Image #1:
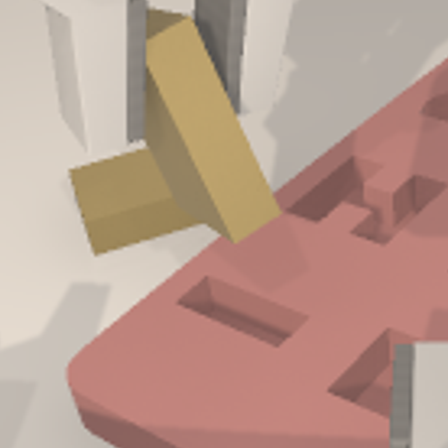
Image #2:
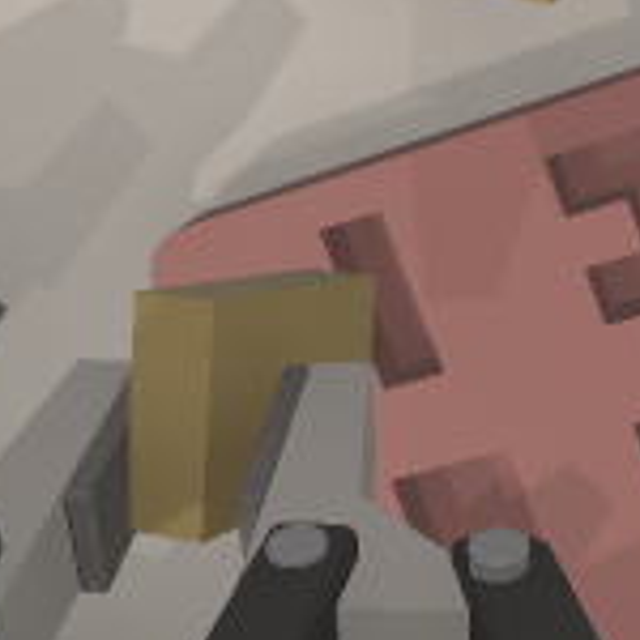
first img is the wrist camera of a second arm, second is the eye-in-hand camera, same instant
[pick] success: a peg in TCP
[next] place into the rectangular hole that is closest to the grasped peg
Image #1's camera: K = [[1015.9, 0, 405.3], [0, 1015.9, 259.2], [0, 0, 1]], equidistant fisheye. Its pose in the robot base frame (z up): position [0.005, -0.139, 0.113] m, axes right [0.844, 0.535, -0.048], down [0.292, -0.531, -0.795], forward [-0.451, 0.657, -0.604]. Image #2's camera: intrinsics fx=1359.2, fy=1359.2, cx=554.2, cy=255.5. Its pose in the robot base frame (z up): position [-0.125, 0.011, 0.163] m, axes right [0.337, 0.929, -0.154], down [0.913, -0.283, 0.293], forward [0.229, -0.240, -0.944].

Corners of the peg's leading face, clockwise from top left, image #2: (309, 268), (375, 275), (363, 470), (298, 460)
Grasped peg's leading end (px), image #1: (227, 210)
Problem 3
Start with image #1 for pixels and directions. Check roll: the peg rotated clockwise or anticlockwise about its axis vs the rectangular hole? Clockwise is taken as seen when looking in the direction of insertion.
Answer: Clockwise
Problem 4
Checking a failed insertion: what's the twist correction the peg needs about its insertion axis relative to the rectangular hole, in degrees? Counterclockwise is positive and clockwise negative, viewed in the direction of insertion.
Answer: 21.0°
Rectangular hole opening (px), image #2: (382, 302)
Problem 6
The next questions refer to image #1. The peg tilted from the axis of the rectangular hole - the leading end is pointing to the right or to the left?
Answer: Right
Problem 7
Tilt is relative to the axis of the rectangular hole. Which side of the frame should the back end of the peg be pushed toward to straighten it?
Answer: Right
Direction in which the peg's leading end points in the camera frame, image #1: [0.32, 0.79, 0.51]
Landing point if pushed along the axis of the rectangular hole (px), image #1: (245, 311)
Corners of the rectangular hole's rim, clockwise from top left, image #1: (174, 302), (207, 274), (310, 316), (278, 347)
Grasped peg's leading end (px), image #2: (336, 369)
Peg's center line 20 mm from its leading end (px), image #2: (238, 397)
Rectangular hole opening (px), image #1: (240, 309)
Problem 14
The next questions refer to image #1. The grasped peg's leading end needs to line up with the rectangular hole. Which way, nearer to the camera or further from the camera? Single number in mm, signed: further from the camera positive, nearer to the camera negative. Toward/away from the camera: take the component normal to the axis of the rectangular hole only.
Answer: 1
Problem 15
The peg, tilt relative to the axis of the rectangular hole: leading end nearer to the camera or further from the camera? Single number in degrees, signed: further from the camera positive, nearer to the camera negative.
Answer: -8.1
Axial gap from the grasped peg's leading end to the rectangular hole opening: 20 mm
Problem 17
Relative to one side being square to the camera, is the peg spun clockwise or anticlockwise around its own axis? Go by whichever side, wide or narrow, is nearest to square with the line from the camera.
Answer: Anticlockwise
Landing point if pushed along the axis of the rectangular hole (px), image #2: (385, 310)
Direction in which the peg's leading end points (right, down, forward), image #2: [0.32, -0.06, 0.94]
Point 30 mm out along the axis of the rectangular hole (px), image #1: (211, 150)
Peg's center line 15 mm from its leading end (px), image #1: (185, 124)
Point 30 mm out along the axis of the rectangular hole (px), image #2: (302, 396)
